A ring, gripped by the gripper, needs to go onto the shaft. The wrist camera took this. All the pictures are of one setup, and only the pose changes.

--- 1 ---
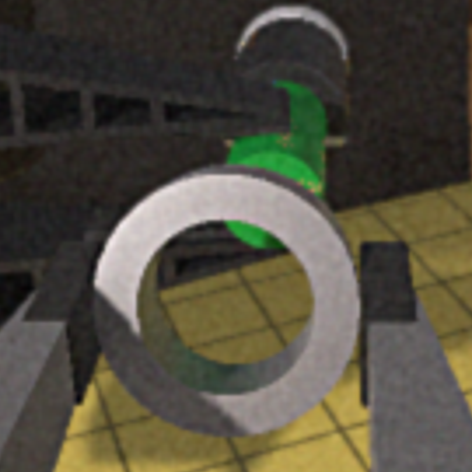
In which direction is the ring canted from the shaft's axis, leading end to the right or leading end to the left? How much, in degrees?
3° right

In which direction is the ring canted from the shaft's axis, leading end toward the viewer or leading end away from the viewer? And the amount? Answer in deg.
16° away

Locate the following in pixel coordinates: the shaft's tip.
(271, 201)

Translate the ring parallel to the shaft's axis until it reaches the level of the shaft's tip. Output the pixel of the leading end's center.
(251, 200)

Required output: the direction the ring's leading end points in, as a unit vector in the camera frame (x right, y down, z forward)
[-0.01, -0.16, 0.99]

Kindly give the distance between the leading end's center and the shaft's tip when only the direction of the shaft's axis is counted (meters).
0.0283

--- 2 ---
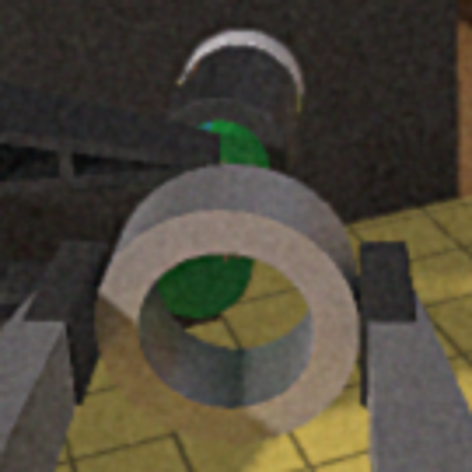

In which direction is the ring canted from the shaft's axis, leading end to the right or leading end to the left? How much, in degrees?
0°

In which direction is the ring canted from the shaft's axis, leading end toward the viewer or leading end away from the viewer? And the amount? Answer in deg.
0°

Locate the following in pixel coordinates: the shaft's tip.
(193, 265)

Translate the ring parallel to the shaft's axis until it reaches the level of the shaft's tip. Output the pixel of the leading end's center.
(239, 258)

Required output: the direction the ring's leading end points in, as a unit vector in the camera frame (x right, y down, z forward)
[0.00, -0.43, 0.90]

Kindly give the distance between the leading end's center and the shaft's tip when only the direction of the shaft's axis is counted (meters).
0.0056

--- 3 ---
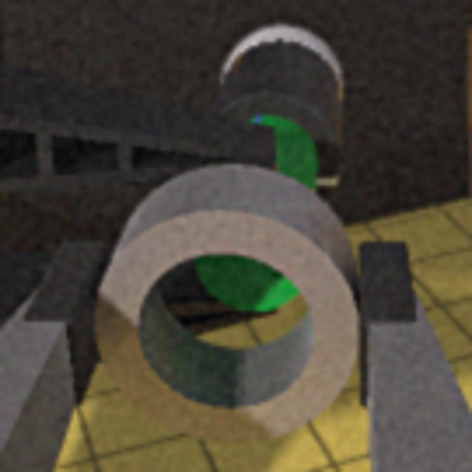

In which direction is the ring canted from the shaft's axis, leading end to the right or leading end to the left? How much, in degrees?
0°

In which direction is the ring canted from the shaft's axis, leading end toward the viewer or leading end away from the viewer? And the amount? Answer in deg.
0°

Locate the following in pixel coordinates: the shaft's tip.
(253, 259)

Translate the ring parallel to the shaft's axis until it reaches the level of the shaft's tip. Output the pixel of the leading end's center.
(240, 256)

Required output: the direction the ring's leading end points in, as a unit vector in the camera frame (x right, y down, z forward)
[0.00, -0.43, 0.90]

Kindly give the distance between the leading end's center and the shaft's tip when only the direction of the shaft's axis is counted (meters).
0.0063

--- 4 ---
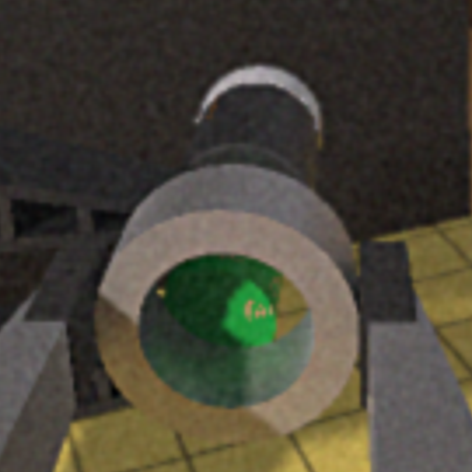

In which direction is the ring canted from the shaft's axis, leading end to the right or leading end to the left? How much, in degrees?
0°

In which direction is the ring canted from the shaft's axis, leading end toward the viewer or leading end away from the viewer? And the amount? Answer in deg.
0°

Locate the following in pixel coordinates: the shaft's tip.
(215, 324)

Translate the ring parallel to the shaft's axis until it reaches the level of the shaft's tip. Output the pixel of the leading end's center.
(236, 276)

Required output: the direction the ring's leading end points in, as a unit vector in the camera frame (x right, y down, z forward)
[0.00, -0.43, 0.90]

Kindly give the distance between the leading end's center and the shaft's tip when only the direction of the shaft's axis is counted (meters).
0.0003

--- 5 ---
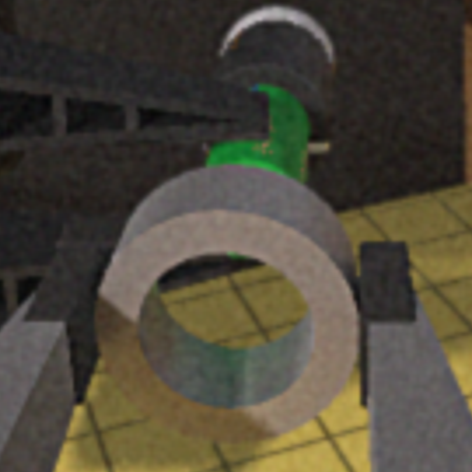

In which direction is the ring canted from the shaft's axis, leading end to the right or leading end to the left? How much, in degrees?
0°

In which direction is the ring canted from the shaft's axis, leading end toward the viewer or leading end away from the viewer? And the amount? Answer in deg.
0°

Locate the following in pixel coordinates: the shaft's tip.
(248, 210)

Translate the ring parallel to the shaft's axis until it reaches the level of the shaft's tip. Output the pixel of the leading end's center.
(248, 210)

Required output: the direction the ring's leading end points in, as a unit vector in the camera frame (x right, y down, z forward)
[0.00, -0.43, 0.90]

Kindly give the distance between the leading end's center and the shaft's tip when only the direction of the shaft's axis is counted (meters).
0.0221

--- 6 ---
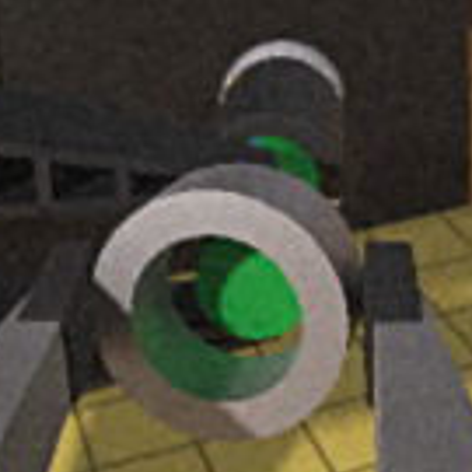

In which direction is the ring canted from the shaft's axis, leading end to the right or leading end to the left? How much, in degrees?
10° right

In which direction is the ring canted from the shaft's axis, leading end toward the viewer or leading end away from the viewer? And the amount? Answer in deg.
7° away

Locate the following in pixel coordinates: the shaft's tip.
(254, 286)

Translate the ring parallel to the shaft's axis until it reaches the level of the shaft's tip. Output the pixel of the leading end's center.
(246, 270)

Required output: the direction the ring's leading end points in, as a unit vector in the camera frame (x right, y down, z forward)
[0.16, -0.29, 0.94]

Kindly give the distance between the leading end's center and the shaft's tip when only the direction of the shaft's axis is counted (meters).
0.0033
